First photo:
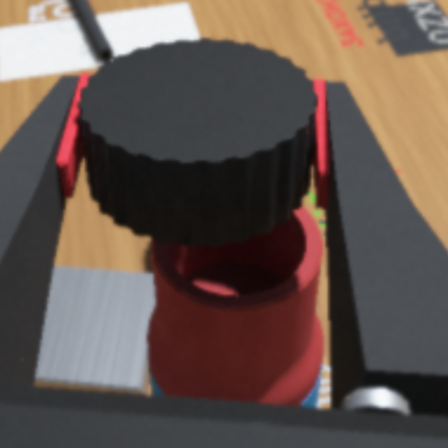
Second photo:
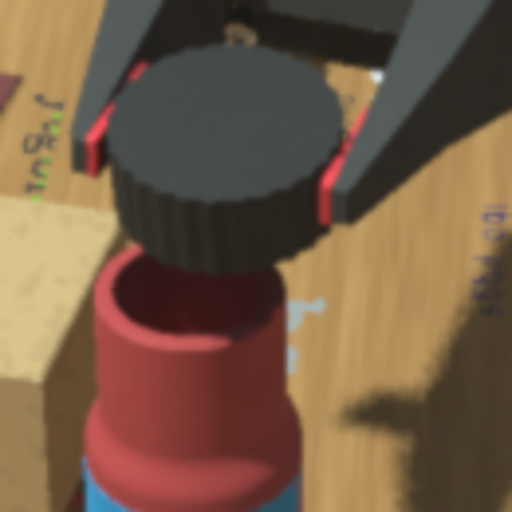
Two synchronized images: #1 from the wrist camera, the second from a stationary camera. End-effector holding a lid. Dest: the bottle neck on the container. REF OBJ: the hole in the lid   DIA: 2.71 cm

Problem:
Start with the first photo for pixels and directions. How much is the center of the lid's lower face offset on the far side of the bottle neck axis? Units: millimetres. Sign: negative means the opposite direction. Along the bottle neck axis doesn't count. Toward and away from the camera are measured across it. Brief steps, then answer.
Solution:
The first photo: leading end at (197, 172), bottle neck at (235, 238)
The second photo: leading end at (230, 193), bottle neck at (190, 288)
Let g be the gap along the axis, d the offset away from the first photo's camera, and s the offset to the right in the first photo
s ≈ -5.5 mm
In the first photo it looks 9.2 mm out along the axis: 0.66 g + 0.75 d + 0.02 s = 9.2
In the second photo it looks 12.5 mm out along the axis: 0.8 g - 0.57 d + 0.19 s = 12.5
Solving: g = 15.8 mm, d = -1.5 mm
Answer: -1.5
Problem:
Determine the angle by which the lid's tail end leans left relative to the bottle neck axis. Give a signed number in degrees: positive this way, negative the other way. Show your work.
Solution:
Leading end at (197, 172)
10 mm back along its center line: (197, 112)
If it were straight, that would be at (196, 118)
The difference has a component of 0.5 px right
At about 7.45 px/mm, that's 0.5 / 7.45 = 0.1 mm
Its tail end leans asin(0.1 / 10) = 1° that way, so its leading end points left
Answer: -1
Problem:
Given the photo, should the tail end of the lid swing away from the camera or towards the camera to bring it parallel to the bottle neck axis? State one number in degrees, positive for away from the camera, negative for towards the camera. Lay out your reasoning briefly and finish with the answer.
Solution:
If it were straight, the lid would be seen about 46° from end-on
It's seen about 53° from end-on
Its tail end leans 53 - 46 = 7° away from the camera, so its leading end points towards the camera
Answer: -7
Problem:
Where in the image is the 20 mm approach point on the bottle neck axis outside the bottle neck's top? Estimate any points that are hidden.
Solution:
(236, 143)
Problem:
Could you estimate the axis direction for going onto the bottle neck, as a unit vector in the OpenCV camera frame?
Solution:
[0.07, 0.74, 0.66]
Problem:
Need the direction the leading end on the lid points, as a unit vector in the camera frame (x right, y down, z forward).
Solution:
[0.06, 0.82, 0.56]
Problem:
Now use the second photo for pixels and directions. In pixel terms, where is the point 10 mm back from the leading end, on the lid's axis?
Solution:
(226, 138)
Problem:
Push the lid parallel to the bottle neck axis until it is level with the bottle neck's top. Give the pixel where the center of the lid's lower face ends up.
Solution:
(231, 287)
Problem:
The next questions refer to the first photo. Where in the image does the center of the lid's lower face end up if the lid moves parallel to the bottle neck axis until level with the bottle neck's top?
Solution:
(200, 246)
